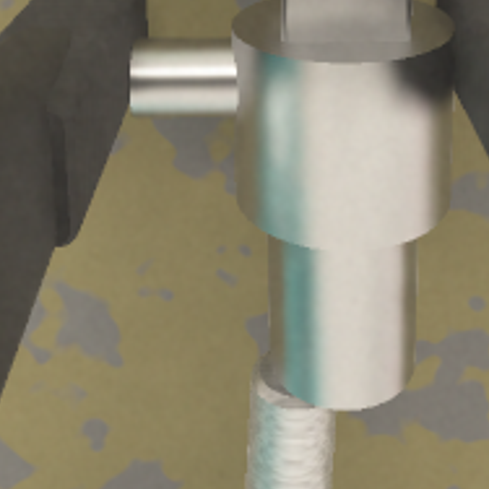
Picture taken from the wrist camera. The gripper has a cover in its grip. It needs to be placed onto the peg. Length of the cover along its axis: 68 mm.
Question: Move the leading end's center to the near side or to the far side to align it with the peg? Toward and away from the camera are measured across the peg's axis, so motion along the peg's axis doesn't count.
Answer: Near side

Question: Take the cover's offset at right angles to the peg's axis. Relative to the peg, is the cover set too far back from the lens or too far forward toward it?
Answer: Too far back from the lens, 1.8 mm.

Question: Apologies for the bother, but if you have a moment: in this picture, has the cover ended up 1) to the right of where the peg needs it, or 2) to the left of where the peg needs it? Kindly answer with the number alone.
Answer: 1

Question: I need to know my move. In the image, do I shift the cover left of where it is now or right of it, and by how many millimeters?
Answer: Left of it, 4.6 mm

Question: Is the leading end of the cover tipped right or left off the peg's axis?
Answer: Right

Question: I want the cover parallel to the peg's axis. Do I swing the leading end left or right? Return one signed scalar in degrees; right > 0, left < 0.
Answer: -3.4
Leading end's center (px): (341, 357)
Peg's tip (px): (295, 369)
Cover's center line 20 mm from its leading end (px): (342, 173)
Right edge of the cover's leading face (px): (415, 360)
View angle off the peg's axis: 51.0°
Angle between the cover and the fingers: 90.0°

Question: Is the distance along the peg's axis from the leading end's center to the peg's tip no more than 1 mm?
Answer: Yes
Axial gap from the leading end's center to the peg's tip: 0.6 mm
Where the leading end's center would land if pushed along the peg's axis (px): (341, 362)
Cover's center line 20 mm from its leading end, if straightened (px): (354, 173)
